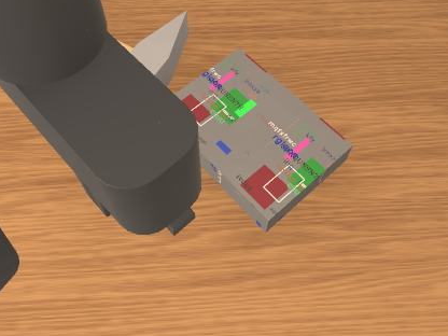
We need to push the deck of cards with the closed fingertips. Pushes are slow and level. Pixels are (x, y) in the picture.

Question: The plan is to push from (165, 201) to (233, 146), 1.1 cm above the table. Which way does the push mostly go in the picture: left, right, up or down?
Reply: right

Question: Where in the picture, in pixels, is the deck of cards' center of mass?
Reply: (251, 133)

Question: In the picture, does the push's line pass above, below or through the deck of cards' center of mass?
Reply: Through it

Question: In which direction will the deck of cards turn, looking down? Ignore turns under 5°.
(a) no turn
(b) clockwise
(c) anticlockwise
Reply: a
